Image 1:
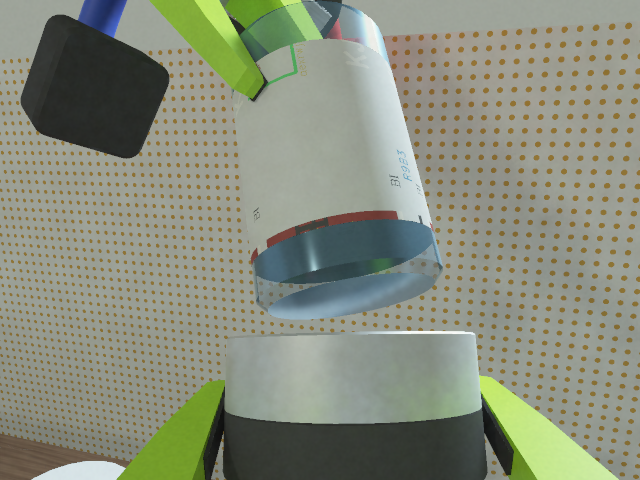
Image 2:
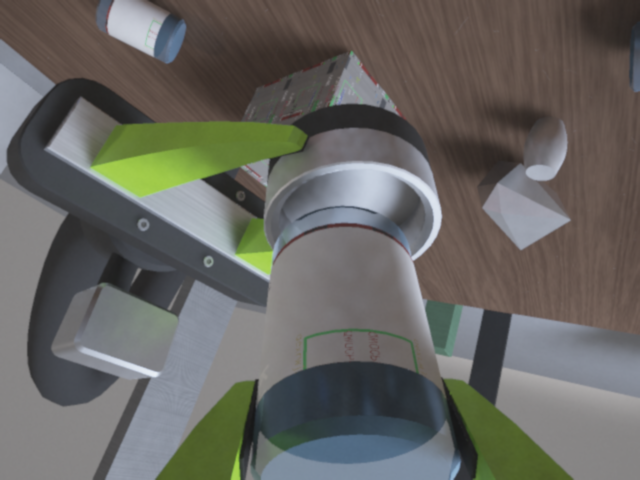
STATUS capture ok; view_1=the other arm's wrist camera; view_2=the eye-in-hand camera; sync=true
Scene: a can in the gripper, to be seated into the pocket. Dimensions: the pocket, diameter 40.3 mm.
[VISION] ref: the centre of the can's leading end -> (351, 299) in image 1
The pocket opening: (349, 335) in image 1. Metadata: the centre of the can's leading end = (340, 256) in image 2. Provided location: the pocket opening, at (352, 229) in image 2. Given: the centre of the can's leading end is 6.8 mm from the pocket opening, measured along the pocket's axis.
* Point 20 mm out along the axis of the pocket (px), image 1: (346, 238)
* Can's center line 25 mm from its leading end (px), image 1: (329, 185)
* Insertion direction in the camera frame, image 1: [0.02, 0.97, -0.23]
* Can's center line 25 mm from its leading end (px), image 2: (345, 329)
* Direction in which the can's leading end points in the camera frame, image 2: [-0.01, -0.63, 0.77]
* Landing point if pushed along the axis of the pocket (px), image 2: (339, 237)
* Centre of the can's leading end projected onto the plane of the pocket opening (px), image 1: (352, 335)
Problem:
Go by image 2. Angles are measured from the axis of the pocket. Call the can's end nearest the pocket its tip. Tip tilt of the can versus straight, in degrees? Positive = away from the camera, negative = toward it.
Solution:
+10.8°
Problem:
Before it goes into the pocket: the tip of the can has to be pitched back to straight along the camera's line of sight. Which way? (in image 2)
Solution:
Toward the lens
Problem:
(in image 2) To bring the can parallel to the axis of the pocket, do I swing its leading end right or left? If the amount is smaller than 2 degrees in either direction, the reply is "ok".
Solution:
ok
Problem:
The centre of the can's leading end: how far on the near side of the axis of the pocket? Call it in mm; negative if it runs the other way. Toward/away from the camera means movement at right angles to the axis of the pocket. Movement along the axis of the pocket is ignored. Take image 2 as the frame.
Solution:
-3.0
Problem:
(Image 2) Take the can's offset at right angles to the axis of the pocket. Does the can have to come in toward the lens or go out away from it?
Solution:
in
